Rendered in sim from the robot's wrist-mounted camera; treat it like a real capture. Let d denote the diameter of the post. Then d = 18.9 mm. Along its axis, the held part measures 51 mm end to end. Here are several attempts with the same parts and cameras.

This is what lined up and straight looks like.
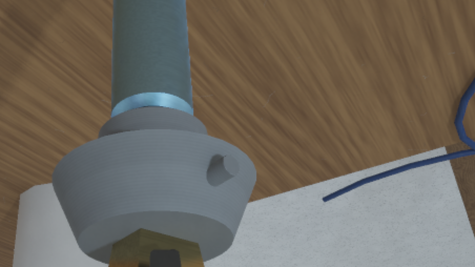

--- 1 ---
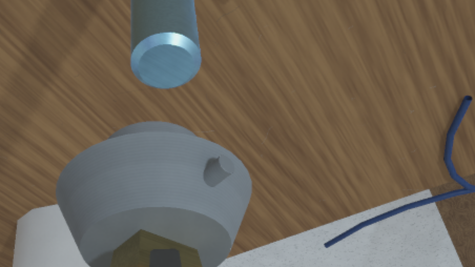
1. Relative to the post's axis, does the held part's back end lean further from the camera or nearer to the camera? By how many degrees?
Further, 1 degree

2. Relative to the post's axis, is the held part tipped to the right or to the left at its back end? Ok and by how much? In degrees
0 degrees
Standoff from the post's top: 28.9 mm

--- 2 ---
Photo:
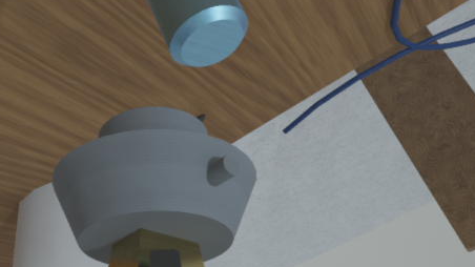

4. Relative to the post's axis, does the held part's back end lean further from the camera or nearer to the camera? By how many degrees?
Nearer, 6 degrees

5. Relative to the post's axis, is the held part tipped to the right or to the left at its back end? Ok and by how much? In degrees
Left, 16 degrees
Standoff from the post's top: 14.4 mm
